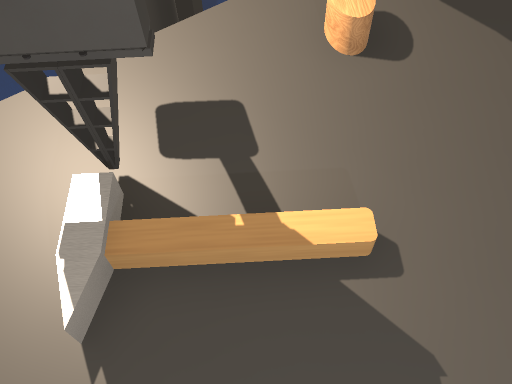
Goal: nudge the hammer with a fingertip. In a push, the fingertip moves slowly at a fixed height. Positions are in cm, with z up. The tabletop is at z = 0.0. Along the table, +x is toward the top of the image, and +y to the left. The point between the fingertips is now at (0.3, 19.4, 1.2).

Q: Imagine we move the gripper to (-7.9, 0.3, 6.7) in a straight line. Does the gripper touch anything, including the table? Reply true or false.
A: false
